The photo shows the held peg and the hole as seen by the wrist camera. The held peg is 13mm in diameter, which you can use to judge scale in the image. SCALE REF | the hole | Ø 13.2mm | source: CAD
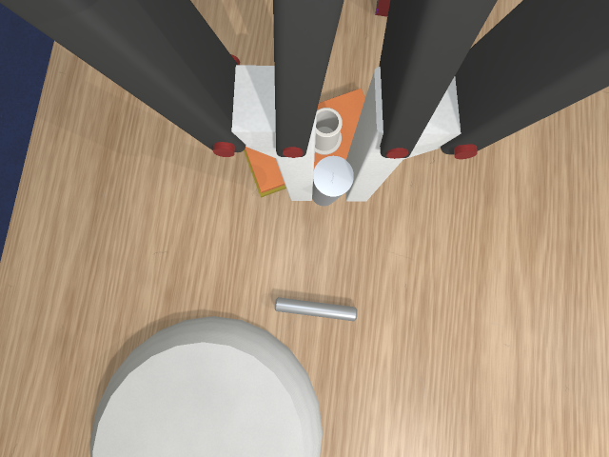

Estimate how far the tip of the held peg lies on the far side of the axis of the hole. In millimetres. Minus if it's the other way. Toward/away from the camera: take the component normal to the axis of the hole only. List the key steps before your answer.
Tip at (323, 193), hole at (326, 121)
Gap along the axis ≈ 7.6 mm
Pushed straight in, it lands at (323, 196)
Its miss has a component of 73.9 px nearer to the camera
Scale that way ≈ 1.8 px/mm
Offset = 73.9 / 1.8 = 41.1 mm
Answer: -41.1
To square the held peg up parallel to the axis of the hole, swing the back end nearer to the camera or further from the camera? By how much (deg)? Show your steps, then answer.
If it were straight, the held peg would be seen about 13° from end-on
It's seen about 6° from end-on
Its back end leans 13 - 6 = 7° nearer to the camera, so its tip points further from the camera
Answer: 7° further
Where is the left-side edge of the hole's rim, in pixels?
(314, 119)
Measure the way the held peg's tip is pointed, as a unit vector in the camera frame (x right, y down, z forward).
[-0.01, 0.00, 1.00]
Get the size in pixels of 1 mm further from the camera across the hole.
1.7
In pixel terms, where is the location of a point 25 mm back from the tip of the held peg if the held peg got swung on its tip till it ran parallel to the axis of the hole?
(327, 180)
